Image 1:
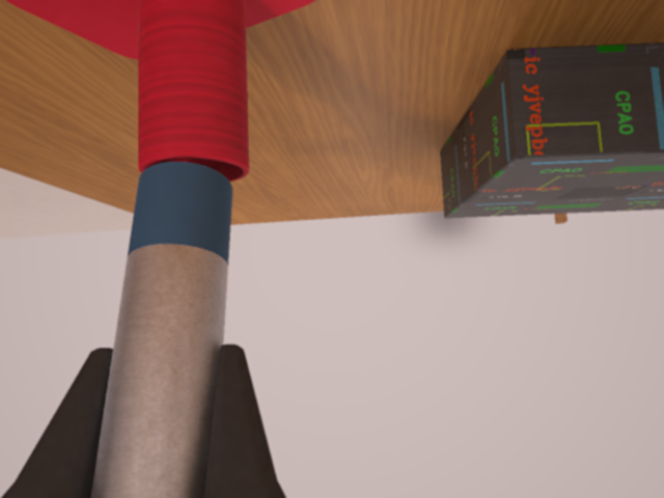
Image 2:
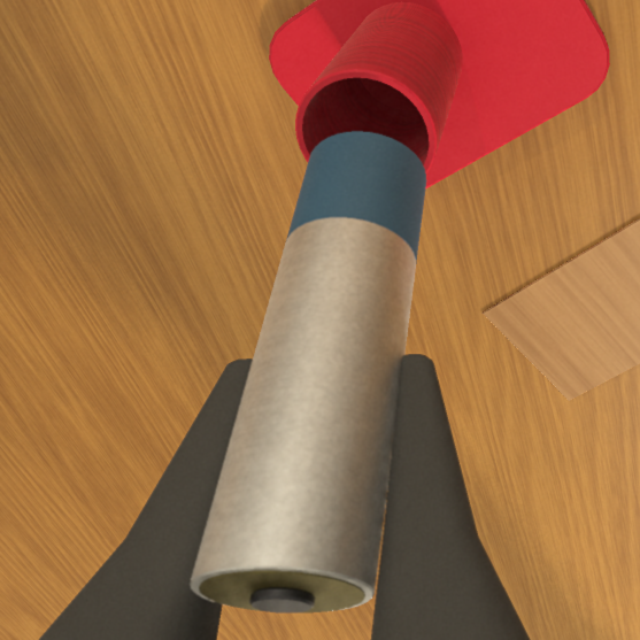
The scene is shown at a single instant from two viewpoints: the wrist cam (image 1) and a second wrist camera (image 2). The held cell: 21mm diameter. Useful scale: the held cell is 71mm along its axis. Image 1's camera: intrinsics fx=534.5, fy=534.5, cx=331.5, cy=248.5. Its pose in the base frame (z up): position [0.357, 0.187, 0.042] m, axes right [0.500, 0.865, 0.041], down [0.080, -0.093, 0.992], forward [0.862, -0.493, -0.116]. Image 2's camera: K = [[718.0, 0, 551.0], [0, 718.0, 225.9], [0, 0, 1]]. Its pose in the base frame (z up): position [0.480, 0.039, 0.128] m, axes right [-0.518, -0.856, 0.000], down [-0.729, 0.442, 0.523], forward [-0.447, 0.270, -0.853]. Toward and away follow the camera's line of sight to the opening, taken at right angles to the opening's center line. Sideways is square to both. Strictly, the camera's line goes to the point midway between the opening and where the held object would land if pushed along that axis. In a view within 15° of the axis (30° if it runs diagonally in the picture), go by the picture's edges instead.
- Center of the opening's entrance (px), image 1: (195, 172)
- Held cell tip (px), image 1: (186, 186)
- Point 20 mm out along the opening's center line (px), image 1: (196, 255)
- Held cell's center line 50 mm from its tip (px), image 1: (163, 410)
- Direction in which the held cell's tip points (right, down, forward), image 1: [-0.03, -0.91, 0.42]
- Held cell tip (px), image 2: (368, 173)
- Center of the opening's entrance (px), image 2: (366, 137)
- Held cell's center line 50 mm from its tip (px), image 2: (316, 434)
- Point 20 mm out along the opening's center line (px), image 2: (338, 190)
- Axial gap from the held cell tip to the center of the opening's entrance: 5 mm
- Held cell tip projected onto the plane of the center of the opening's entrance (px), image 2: (373, 161)
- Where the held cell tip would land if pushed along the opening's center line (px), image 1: (186, 167)
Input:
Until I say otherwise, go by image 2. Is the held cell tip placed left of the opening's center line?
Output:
No
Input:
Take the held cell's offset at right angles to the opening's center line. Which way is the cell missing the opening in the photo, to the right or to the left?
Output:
It's missing it to the right.
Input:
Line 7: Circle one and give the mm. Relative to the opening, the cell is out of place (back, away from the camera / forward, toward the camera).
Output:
Back, away from the camera, 4 mm
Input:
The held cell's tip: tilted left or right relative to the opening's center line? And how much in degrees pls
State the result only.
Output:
Left, 10.1°
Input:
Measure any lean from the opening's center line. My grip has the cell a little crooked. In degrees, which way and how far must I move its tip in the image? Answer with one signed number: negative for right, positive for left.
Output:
-10.1°
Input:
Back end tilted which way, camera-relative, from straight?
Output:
Away from the camera.
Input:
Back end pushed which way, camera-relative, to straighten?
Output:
Toward the camera.
